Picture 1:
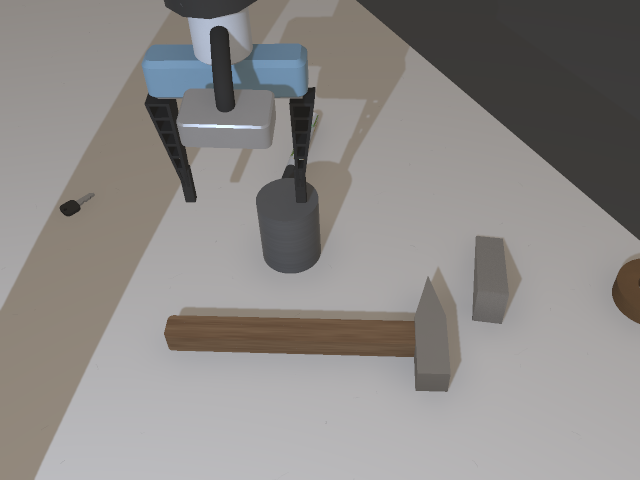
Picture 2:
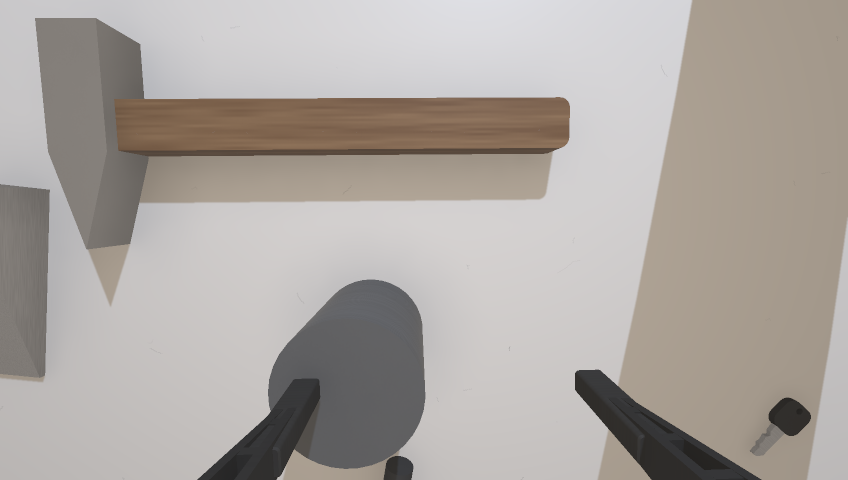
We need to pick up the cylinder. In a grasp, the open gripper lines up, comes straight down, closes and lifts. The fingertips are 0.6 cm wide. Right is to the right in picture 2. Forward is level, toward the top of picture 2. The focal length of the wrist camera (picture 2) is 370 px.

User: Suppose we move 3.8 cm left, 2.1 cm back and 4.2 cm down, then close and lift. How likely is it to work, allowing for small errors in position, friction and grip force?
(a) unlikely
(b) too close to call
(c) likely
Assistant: b
